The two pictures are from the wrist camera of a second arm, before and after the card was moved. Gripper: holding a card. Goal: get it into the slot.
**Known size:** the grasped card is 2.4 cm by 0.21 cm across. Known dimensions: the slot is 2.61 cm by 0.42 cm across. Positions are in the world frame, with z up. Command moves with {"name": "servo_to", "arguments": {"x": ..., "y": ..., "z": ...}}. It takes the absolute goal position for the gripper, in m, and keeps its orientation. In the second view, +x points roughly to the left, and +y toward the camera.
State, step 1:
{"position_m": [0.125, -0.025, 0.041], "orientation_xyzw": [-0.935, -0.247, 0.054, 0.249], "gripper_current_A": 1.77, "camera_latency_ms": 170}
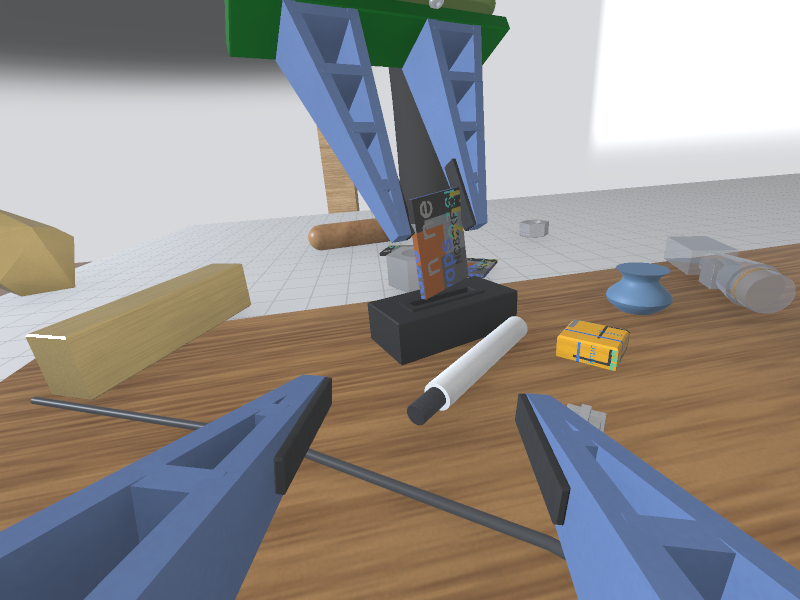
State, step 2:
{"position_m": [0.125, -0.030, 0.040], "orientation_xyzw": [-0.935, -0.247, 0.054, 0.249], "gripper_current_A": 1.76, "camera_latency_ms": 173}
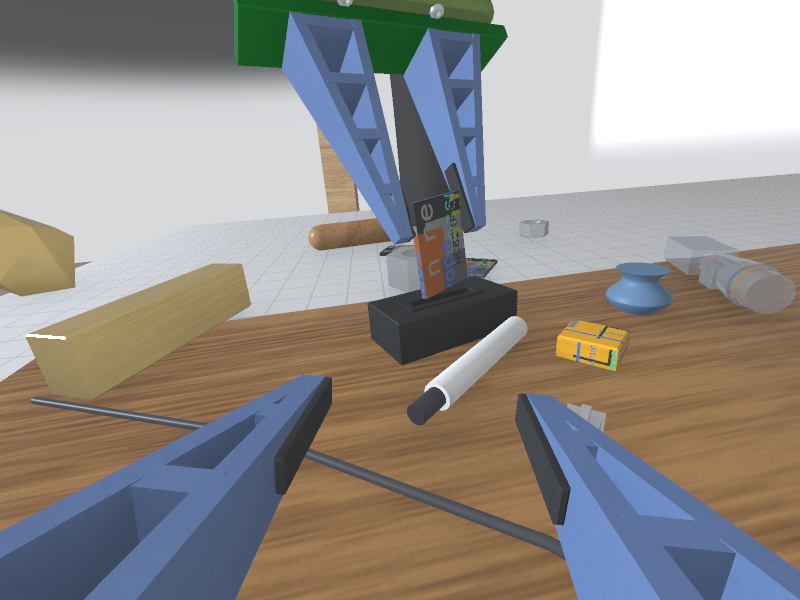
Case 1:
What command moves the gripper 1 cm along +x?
{"name": "servo_to", "arguments": {"x": 0.135, "y": -0.030, "z": 0.040}}
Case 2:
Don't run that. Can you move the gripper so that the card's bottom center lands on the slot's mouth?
{"name": "servo_to", "arguments": {"x": 0.126, "y": -0.032, "z": 0.036}}
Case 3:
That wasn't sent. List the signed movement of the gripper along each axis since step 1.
[0.000, -0.005, -0.001]
